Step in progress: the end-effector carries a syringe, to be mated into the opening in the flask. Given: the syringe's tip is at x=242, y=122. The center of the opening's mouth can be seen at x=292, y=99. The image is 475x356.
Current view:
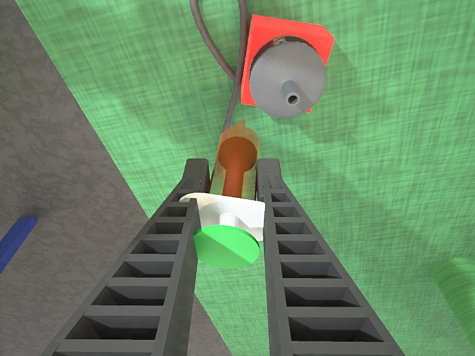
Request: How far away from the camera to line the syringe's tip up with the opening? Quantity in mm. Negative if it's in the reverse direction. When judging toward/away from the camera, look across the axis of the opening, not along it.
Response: -7.0

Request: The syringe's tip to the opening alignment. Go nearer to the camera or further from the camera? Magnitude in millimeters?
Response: Nearer, 7.0 mm

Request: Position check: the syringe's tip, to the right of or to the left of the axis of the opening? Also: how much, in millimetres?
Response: Left, 32.8 mm

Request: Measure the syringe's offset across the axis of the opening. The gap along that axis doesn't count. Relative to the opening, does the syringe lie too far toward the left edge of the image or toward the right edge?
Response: It lies too far toward the left edge.

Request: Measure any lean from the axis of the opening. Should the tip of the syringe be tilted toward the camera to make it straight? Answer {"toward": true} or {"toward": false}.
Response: {"toward": false}

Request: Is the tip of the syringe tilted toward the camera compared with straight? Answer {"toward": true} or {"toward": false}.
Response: {"toward": true}

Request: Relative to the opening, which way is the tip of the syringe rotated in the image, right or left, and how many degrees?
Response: Right, 5 degrees
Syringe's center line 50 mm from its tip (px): x=234, y=175
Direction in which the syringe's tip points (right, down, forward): [0.09, -0.67, 0.74]
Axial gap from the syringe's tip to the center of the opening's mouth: 4.6 mm
